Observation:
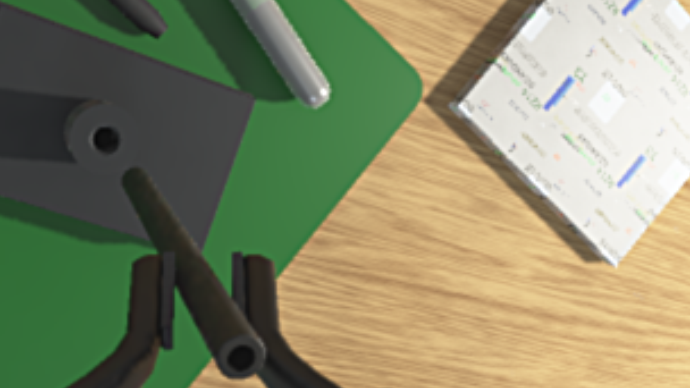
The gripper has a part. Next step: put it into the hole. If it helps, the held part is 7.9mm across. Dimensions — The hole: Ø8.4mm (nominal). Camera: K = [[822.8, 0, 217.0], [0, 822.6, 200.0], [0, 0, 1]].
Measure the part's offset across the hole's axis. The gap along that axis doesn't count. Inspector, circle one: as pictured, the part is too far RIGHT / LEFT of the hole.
Right

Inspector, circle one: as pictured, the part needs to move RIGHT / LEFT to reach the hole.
Left

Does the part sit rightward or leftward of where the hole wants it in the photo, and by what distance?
Rightward, 2.8 mm

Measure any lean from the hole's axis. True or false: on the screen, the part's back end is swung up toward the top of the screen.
False

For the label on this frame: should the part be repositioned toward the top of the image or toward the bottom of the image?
Top

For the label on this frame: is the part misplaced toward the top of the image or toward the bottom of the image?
Bottom
